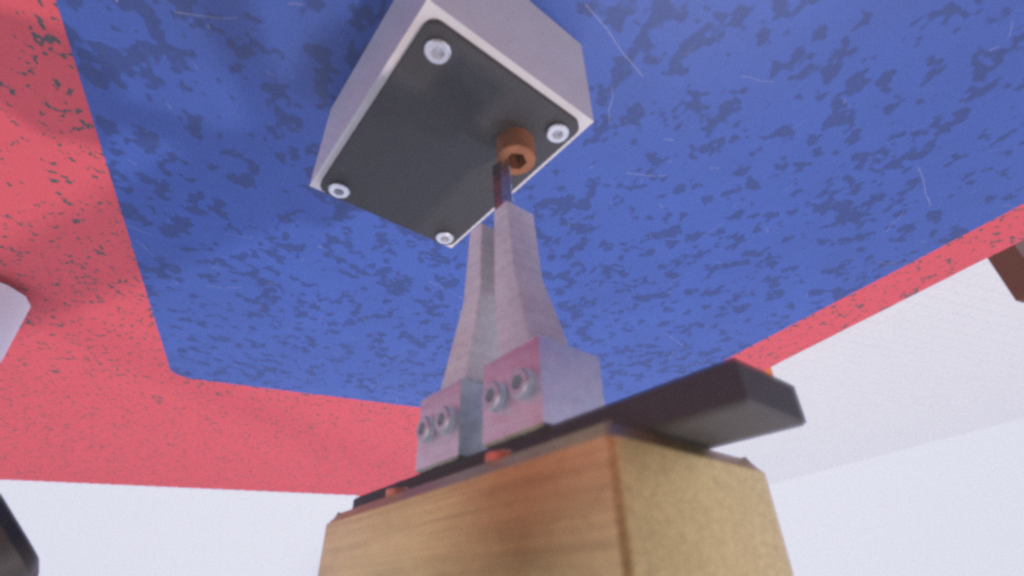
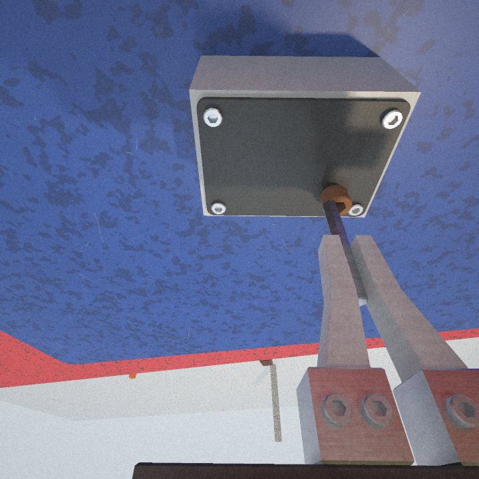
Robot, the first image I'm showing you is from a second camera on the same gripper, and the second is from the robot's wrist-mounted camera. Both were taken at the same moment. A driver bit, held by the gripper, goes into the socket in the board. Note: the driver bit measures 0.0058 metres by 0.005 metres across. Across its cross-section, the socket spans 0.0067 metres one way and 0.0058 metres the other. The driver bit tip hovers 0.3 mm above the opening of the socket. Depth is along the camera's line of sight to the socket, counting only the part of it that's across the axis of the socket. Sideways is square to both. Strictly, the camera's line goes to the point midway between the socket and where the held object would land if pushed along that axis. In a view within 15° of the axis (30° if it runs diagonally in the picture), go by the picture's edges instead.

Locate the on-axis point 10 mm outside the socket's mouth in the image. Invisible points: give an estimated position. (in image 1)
(516,186)

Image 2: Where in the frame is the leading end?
(328,204)

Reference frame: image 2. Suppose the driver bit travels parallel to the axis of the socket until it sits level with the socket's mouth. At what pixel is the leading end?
(328,204)

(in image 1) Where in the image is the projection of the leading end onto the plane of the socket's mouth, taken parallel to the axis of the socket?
(501,167)

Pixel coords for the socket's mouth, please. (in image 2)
(338,207)

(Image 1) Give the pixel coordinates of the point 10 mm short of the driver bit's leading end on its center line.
(503,193)

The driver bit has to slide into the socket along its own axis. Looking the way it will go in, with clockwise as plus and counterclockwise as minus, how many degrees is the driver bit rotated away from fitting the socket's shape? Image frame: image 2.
+14°

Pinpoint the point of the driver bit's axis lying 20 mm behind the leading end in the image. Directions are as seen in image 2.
(340,242)

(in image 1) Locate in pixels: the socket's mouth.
(515,161)

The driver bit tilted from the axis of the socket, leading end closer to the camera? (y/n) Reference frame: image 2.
Yes

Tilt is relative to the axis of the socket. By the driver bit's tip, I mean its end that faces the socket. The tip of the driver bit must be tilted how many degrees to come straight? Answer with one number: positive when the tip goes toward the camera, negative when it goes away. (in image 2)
-3°

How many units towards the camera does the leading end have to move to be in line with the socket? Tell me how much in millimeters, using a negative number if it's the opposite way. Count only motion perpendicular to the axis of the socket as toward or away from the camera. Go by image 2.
-4

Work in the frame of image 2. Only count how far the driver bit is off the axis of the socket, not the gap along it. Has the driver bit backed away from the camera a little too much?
No

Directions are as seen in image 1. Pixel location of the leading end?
(501,167)

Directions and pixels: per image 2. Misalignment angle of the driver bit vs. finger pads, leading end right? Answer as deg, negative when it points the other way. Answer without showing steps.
-1
